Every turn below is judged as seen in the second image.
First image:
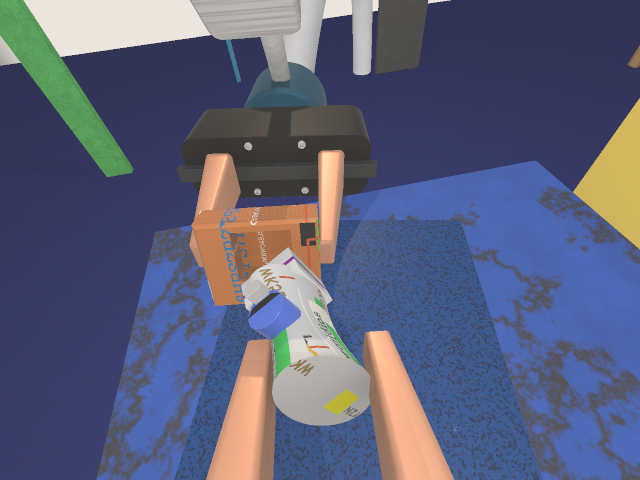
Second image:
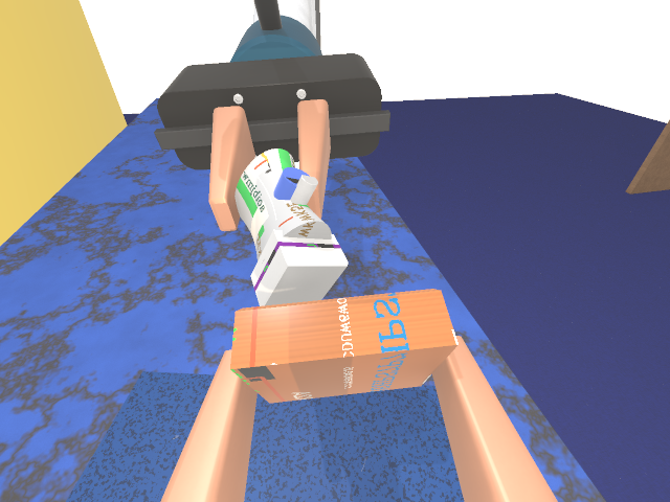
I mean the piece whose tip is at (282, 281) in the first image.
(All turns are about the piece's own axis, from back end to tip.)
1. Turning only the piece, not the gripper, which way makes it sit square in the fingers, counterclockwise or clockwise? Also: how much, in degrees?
Counterclockwise, 31.9°
